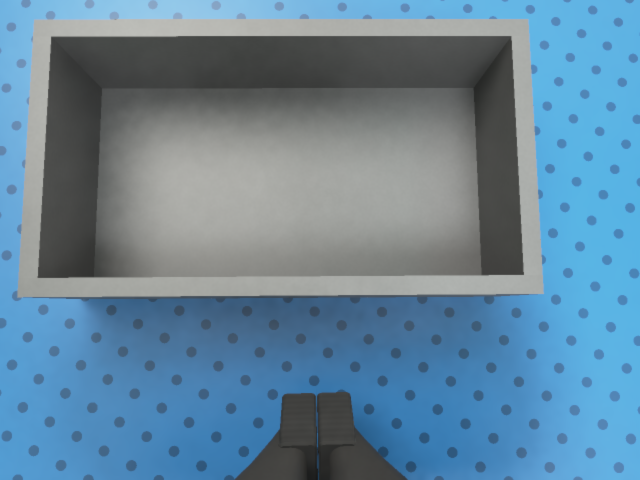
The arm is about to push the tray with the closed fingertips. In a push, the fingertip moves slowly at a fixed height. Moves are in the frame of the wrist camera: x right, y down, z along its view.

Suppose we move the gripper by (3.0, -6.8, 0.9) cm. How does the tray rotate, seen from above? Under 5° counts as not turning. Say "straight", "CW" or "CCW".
CCW
